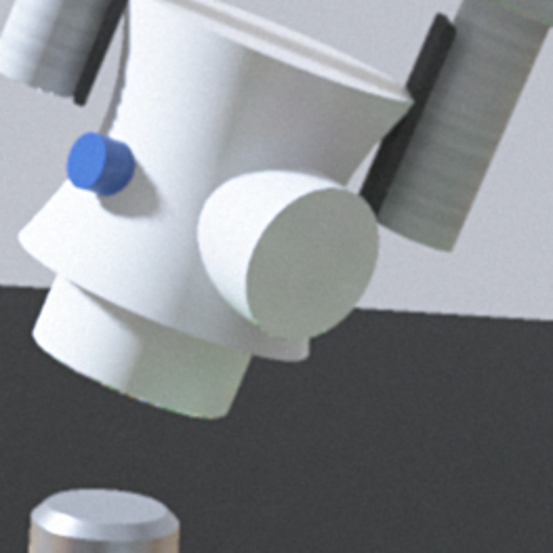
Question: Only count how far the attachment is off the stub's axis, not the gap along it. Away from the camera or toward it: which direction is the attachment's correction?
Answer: Toward the camera.
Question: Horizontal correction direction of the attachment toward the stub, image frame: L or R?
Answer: L
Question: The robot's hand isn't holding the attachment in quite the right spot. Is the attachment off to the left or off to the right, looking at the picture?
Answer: It's off to the right.
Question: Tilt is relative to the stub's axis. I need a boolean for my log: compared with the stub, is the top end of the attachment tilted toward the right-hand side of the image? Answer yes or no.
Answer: yes
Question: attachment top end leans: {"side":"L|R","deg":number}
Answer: {"side":"R","deg":19}
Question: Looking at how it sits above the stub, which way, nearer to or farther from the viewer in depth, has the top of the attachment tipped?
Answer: Away from the viewer
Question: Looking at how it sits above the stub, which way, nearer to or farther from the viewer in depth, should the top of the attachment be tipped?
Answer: Toward the viewer
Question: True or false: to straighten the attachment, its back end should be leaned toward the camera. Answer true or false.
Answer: true
